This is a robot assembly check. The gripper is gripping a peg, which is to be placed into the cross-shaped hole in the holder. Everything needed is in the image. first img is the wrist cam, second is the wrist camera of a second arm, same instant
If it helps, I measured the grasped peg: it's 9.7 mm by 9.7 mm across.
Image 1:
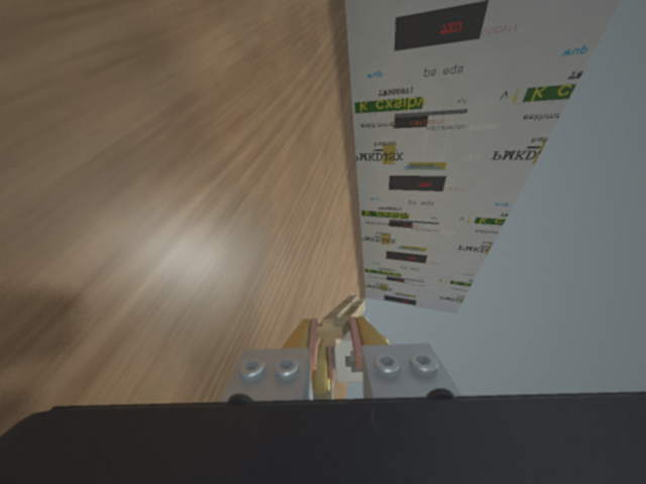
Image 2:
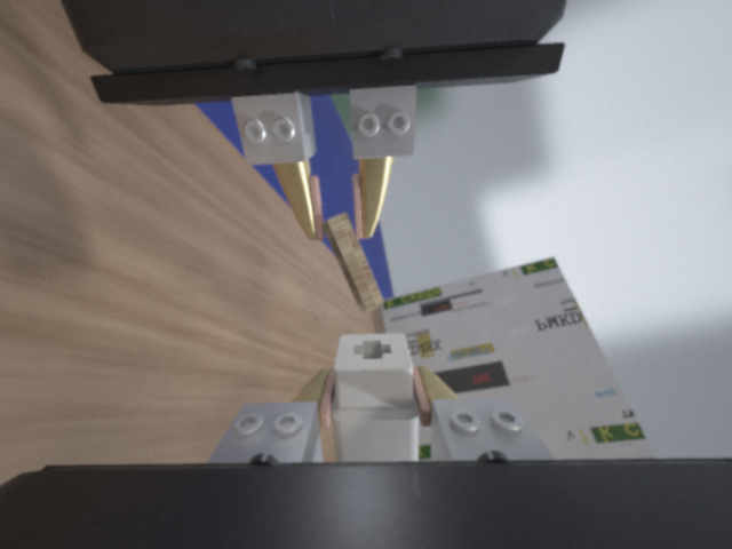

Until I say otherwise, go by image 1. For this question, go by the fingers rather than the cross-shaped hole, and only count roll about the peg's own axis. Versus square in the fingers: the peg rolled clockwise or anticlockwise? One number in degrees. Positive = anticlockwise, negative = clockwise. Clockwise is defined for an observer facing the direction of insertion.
4

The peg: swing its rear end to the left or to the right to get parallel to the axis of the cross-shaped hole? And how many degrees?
Right, 20 deg

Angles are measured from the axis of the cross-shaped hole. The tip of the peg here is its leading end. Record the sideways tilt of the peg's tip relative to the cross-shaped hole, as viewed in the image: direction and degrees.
Right, 20°

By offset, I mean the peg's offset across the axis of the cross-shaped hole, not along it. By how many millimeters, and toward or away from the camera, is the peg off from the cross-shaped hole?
28 mm toward the camera.

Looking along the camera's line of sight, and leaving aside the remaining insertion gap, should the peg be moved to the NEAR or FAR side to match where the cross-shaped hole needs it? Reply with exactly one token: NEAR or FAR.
FAR
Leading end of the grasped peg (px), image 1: (354, 305)
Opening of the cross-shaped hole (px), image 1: (356, 361)
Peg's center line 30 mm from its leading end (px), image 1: (335, 326)
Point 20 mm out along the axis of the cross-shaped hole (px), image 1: (361, 383)
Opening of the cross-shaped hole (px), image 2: (372, 349)
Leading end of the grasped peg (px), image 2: (371, 305)
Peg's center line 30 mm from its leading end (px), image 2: (341, 234)
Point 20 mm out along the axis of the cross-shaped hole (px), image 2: (369, 284)
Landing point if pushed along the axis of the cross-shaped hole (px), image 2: (372, 313)
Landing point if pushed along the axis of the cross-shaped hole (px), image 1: (354, 303)
